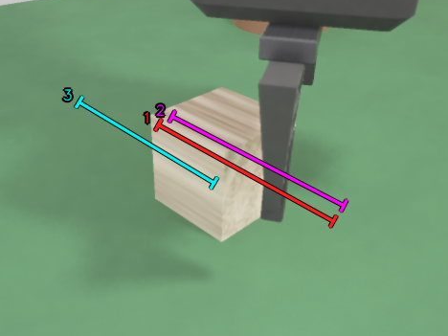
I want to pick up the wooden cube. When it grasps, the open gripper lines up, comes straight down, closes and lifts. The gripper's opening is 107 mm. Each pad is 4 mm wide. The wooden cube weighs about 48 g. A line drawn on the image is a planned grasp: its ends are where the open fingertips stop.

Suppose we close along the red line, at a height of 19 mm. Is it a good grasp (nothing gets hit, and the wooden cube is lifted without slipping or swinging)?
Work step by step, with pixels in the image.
Open fingertips: (158, 124) and (333, 221)
Way in: clear.
The fingers overlap it by 25 mm from their tips.
Width at the pads: 43 mm
Once gripped, the pads press on it head-on.
Weight: about 48 g
Center of mass: (221, 159), 4 mm horizontally from the middle of where it's gripped
The pads can hold that.
Answer: Yes
